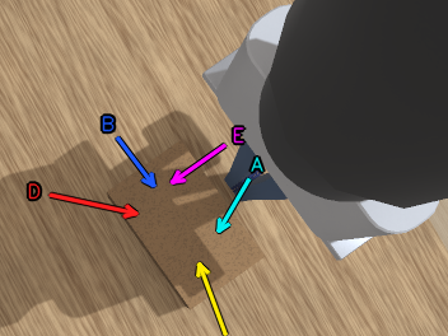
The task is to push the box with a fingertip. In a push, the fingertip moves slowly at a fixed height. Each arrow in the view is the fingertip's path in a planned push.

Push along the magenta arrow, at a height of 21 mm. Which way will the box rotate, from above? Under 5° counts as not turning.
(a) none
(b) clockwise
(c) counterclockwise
c
